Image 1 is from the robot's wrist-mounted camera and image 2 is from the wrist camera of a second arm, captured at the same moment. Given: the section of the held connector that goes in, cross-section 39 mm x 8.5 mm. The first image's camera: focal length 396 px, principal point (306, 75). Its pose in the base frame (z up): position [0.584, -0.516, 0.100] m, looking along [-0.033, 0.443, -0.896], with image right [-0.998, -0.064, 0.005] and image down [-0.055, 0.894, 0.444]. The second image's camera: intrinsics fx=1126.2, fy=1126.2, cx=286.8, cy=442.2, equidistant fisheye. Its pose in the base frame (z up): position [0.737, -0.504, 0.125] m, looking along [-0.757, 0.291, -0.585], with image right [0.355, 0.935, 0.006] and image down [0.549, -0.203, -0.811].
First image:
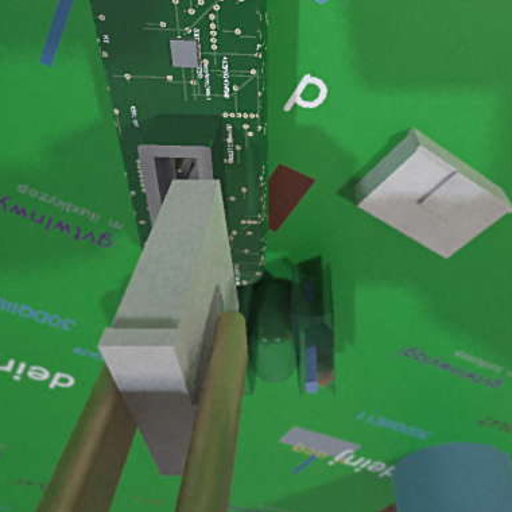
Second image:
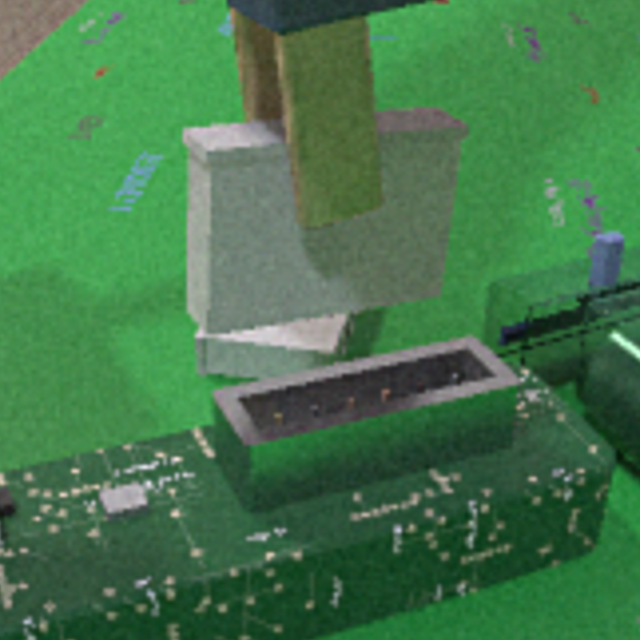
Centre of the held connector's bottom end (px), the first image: (209, 249)
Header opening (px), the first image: (184, 224)
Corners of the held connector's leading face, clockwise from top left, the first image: (173, 178), (219, 178), (238, 304), (202, 304)
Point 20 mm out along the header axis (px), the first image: (156, 306)
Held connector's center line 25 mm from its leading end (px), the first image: (173, 392)
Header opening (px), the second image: (369, 386)
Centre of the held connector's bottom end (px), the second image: (316, 303)
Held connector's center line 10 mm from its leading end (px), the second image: (321, 244)
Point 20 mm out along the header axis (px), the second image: (376, 269)
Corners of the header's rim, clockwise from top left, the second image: (236, 397), (467, 348), (496, 376), (258, 430)
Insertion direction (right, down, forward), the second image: [-0.01, 0.81, 0.58]
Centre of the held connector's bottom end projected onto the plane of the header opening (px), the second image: (315, 365)
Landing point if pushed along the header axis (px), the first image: (219, 209)
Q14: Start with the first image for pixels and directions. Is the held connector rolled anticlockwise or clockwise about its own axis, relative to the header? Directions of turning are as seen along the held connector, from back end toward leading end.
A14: Anticlockwise
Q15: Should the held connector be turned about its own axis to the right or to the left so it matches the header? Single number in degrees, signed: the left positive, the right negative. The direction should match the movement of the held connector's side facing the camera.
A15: -2.6
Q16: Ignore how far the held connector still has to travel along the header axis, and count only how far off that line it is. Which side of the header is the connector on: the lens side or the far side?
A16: the lens side
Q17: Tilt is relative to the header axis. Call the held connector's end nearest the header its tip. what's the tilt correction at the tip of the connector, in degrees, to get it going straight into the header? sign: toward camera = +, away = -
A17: -3.0°
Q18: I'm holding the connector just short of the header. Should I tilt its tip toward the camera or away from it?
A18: Away from the camera.
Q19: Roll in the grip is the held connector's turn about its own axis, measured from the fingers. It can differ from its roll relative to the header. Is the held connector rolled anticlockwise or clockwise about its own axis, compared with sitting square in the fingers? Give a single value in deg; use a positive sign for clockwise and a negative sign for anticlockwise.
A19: -0.1
